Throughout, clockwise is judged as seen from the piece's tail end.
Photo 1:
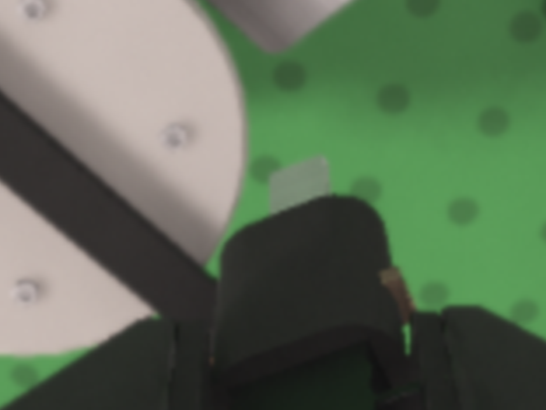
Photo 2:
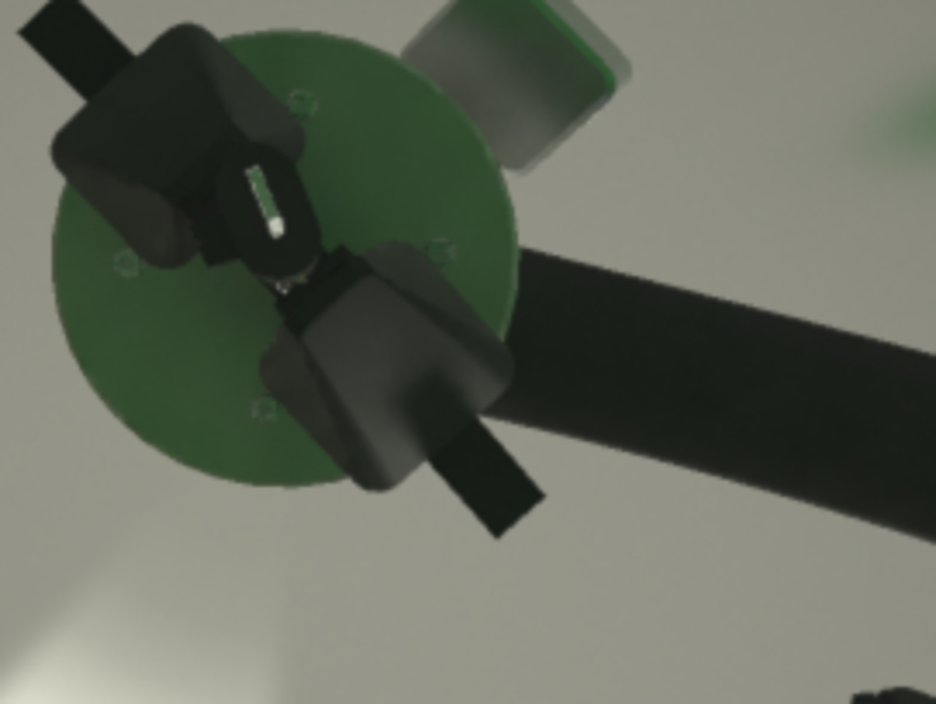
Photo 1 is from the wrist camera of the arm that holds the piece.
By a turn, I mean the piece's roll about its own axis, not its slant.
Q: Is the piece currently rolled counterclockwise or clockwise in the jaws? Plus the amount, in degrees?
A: 21 deg counterclockwise
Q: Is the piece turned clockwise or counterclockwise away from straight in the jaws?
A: counterclockwise
